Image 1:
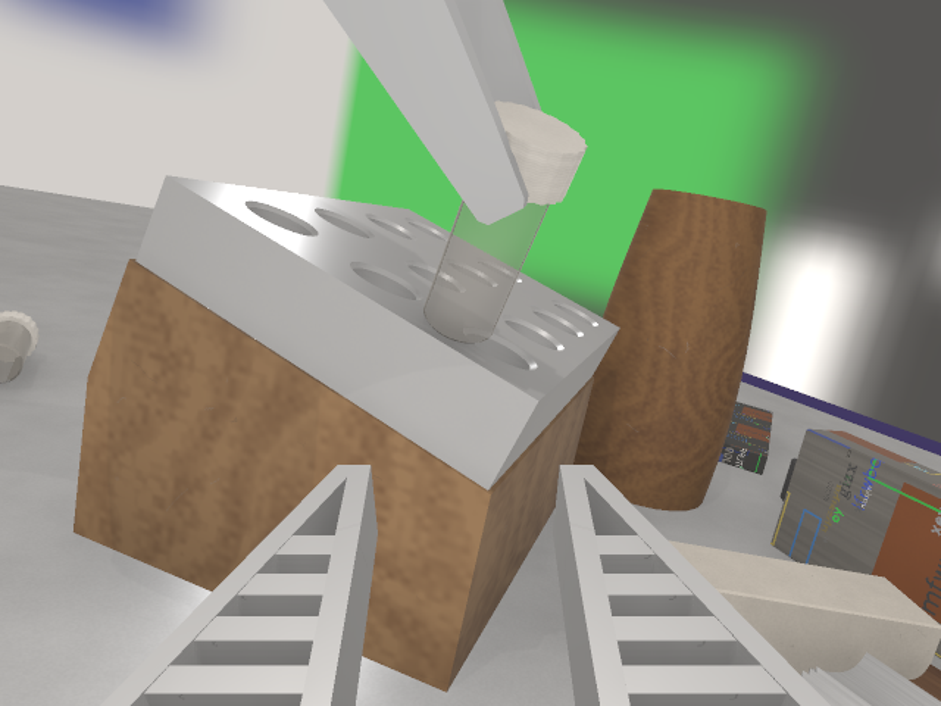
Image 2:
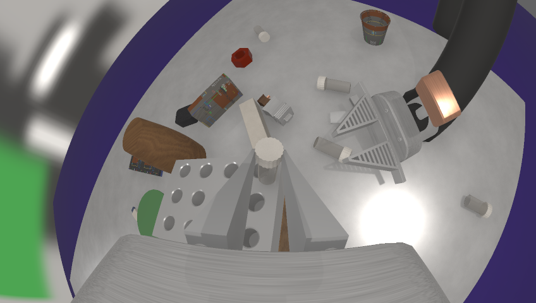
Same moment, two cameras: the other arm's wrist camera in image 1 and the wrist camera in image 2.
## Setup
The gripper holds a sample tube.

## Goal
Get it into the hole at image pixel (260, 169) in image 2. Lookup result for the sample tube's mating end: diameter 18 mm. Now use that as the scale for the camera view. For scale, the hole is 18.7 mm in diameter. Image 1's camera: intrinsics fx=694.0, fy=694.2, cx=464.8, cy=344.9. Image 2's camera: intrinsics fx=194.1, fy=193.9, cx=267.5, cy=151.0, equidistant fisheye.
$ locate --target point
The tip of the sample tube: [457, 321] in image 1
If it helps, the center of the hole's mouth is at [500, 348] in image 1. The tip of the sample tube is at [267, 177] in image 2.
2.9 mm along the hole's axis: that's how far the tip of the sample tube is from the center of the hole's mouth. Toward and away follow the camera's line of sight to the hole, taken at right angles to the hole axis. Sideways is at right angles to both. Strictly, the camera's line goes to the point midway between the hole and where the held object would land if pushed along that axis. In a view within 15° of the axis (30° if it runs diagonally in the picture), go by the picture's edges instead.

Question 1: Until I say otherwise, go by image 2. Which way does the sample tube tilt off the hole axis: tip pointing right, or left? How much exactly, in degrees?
left, 15.8°

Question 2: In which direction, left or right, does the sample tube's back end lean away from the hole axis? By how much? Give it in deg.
right, 15.8°

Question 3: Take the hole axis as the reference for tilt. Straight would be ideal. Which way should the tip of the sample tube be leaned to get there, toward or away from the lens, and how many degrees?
Toward the lens, 12.4°

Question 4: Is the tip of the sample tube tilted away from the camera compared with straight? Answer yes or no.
yes

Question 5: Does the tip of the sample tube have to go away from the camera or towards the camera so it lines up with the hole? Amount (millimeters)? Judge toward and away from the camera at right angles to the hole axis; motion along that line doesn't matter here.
away, 14.6 mm

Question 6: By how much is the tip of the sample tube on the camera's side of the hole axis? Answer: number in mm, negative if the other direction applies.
14.6

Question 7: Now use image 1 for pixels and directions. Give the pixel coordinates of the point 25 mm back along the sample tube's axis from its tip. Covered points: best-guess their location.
[492, 235]

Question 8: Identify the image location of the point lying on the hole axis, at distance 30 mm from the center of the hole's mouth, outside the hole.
[556, 243]

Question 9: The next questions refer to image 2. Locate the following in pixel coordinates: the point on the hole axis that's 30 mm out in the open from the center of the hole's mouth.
[249, 154]

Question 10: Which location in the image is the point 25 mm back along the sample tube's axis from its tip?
[268, 165]

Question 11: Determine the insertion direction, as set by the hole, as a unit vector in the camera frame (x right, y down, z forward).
[0.31, 0.54, 0.78]

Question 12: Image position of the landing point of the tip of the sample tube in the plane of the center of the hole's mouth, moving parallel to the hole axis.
[267, 178]

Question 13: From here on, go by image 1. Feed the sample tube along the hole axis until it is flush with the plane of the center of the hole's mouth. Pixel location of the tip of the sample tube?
[452, 331]
